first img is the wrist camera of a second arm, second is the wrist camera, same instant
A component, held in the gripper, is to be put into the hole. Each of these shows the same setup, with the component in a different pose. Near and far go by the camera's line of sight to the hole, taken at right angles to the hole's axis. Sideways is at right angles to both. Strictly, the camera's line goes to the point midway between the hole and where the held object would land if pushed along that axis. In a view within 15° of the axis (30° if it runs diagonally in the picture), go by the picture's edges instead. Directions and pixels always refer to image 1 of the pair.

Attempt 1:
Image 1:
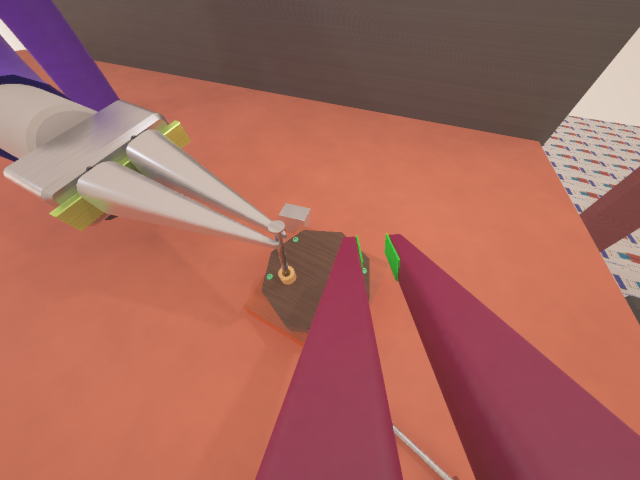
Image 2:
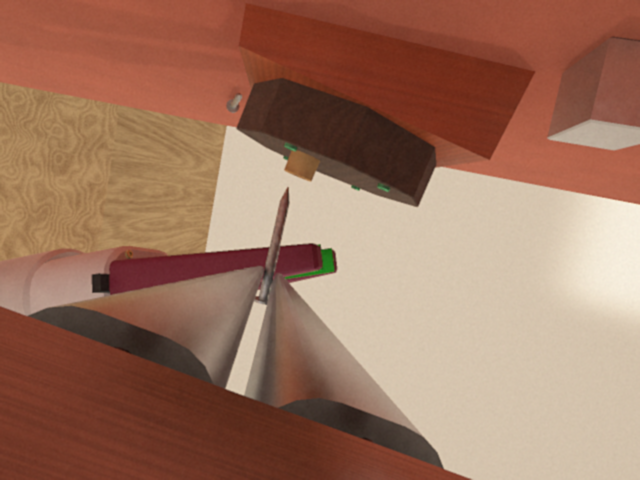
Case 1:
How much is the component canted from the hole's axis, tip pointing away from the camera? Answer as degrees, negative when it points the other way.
-5

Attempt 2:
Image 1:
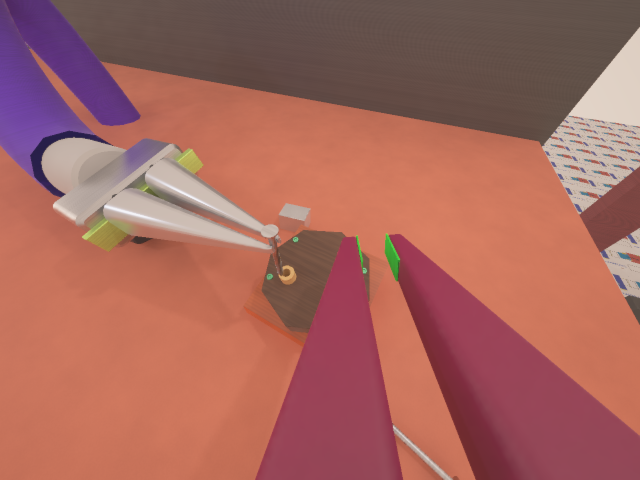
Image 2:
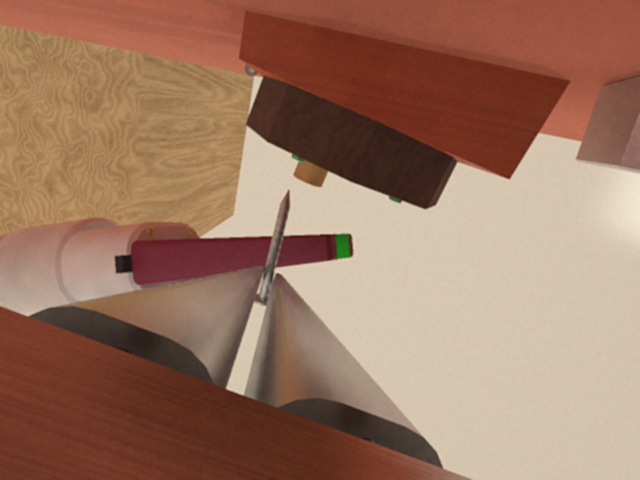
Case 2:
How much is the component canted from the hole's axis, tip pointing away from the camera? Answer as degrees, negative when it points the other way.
-4

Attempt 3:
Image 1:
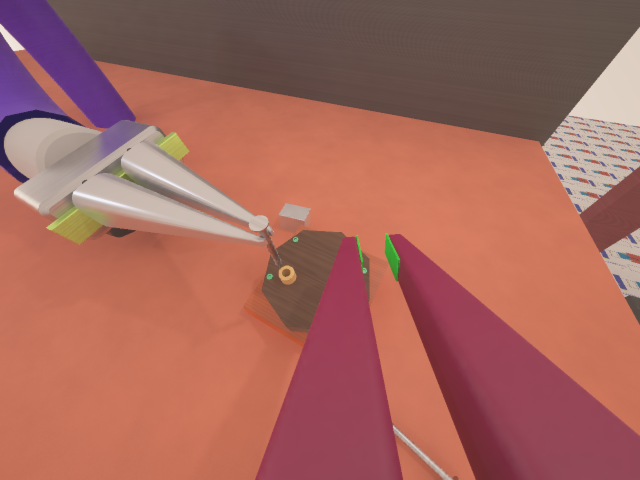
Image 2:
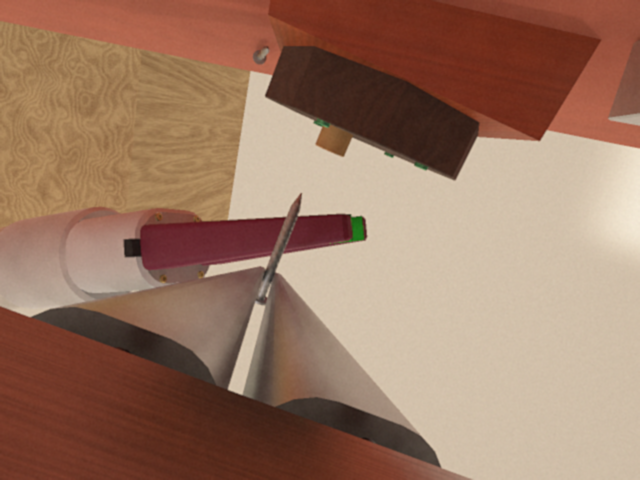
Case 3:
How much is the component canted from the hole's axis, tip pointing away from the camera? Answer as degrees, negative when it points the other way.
-1

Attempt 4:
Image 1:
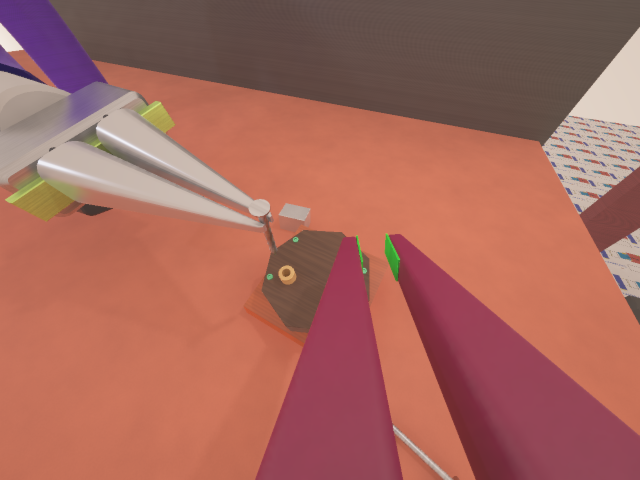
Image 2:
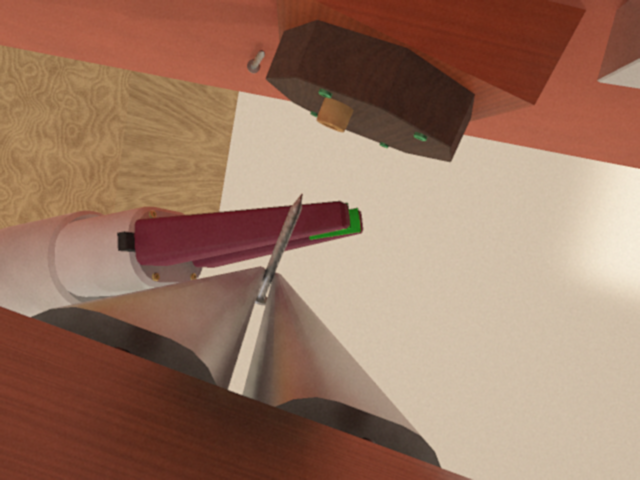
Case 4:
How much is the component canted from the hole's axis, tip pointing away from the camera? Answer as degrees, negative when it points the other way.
6

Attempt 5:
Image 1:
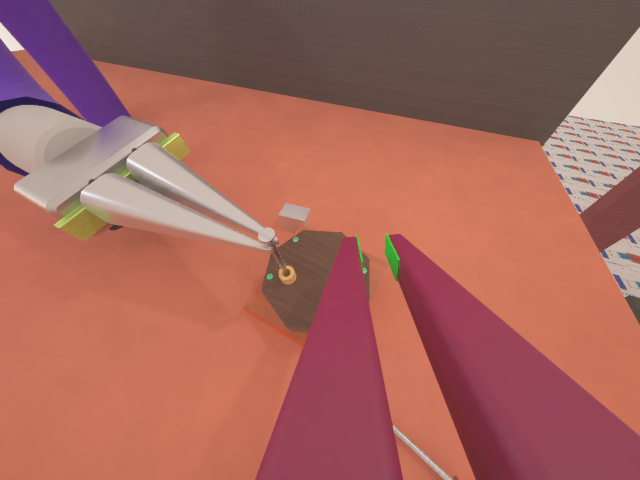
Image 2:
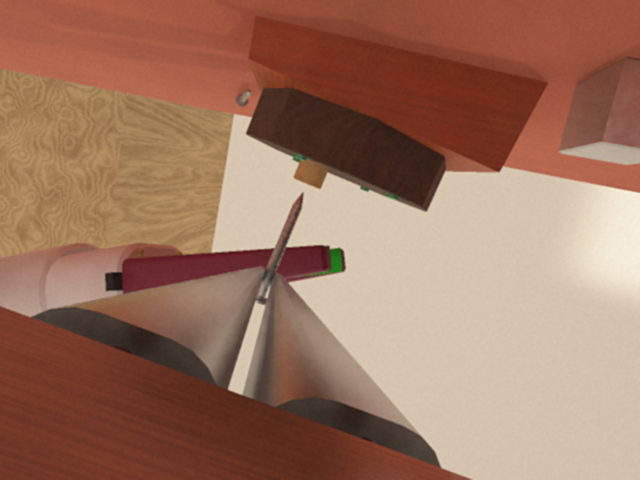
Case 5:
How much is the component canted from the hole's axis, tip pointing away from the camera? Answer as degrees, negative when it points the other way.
0
